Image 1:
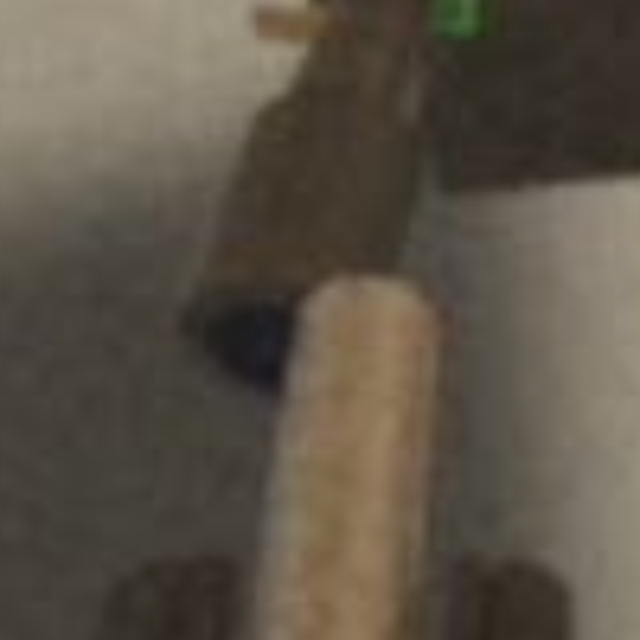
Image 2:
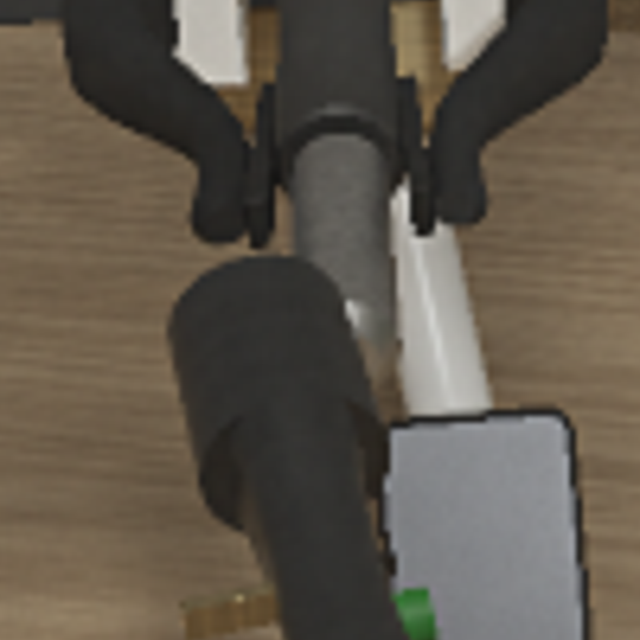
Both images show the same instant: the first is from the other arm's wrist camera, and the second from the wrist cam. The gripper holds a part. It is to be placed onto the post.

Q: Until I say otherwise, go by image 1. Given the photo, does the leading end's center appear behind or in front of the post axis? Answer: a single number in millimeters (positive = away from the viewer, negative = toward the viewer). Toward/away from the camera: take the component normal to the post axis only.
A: 6.4
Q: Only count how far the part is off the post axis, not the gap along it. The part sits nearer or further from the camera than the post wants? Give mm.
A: Further, 6.4 mm.
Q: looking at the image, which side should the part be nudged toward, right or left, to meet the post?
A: right
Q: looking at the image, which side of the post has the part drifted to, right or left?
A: left
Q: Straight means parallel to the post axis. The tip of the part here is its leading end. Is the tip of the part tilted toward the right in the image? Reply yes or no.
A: no
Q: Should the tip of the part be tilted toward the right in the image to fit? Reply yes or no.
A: yes
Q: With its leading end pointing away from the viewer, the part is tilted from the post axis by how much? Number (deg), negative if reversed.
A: 11
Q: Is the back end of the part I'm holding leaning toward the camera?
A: Yes.
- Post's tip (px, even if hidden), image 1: [369, 309]
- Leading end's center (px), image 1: [276, 350]
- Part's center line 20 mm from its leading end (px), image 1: [347, 133]
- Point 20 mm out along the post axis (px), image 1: [391, 120]
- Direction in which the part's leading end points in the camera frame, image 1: [-0.16, 0.67, -0.73]
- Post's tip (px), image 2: [347, 361]
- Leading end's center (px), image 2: [257, 323]
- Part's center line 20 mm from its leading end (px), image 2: [302, 490]
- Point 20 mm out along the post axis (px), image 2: [352, 501]
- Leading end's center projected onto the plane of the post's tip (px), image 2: [257, 312]
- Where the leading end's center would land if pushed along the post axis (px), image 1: [273, 368]
